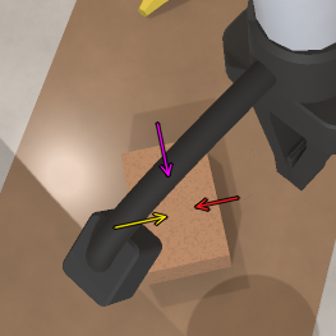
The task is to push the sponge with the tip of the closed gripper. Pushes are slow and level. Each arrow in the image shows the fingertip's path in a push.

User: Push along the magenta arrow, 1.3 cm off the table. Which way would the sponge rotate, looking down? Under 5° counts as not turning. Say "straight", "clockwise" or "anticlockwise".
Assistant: straight
